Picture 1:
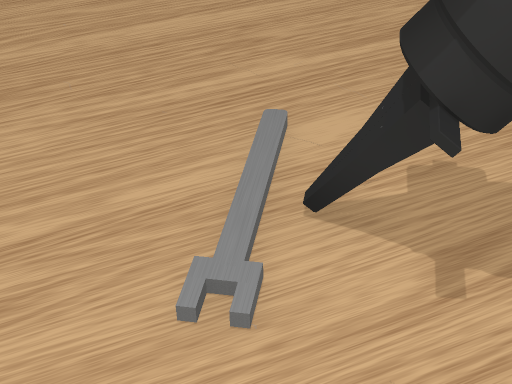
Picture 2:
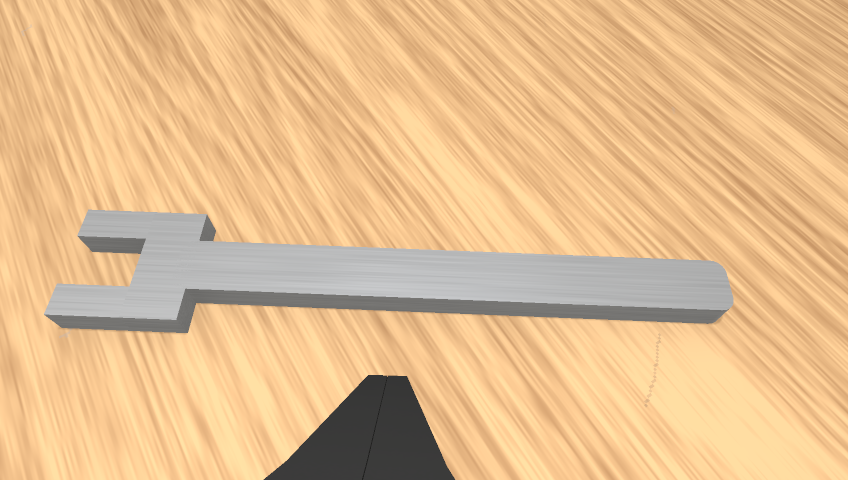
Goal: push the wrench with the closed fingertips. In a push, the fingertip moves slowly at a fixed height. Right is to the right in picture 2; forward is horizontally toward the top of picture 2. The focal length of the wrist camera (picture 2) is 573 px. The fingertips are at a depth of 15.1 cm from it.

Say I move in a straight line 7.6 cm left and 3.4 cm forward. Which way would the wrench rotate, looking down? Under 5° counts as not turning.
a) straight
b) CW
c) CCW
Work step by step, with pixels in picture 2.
The push goes from (387, 390) to (133, 275).
In picture 2, it goes mostly left.
The center of mass is at (366, 278).
The push's line passes below the center of mass.
Pushing left, below the center of mass, turns it clockwise.
Answer: b

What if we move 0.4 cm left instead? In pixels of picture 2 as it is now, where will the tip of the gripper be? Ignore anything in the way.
(371, 390)
